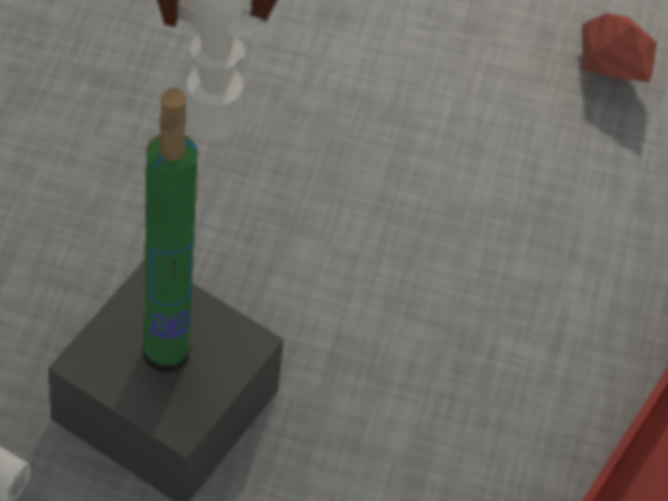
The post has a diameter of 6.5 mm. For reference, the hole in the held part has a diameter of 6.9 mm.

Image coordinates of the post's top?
(173, 97)
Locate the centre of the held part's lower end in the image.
(213, 118)
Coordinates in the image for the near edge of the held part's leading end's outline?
(212, 139)
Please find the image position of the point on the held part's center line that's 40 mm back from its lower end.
(218, 11)
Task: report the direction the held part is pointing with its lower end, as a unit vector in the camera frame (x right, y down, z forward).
[0.03, 0.66, 0.75]
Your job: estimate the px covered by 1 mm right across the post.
4.0
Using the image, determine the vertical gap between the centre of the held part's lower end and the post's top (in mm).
5.7 mm
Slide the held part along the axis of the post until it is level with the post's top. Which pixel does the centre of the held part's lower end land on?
(212, 132)
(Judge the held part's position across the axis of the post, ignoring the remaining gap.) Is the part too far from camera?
No
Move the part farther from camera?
Yes
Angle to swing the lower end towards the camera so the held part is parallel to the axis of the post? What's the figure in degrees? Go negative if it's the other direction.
0.0
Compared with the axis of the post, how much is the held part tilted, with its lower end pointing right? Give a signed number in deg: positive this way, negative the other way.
0.0
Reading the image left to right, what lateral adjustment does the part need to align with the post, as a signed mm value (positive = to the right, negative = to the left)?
-10.1 mm
